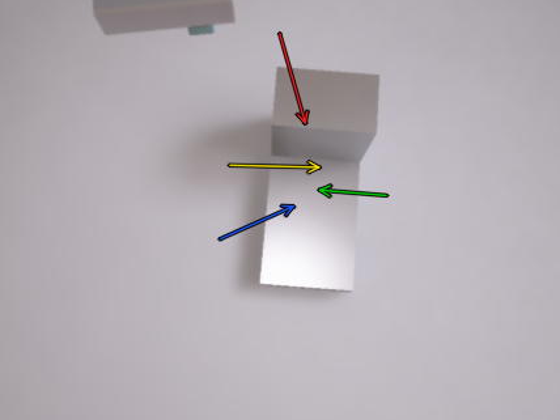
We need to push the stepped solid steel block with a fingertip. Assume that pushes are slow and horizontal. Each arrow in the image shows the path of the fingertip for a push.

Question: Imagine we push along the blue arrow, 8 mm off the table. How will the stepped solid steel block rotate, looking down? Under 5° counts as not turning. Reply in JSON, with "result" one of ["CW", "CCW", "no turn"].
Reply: {"result": "CCW"}
